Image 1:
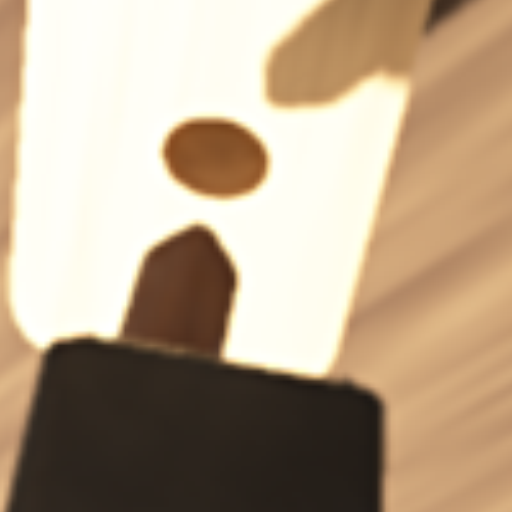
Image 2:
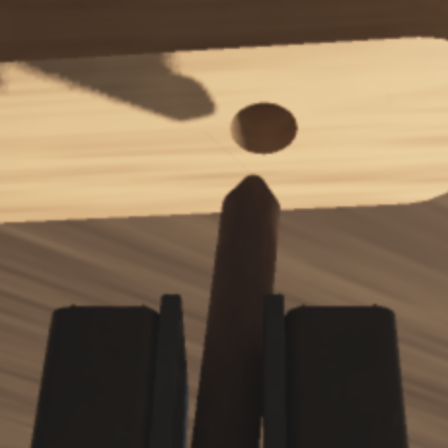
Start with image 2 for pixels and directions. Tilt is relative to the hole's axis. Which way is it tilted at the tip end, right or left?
right
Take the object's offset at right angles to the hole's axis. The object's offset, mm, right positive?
-0.9 mm
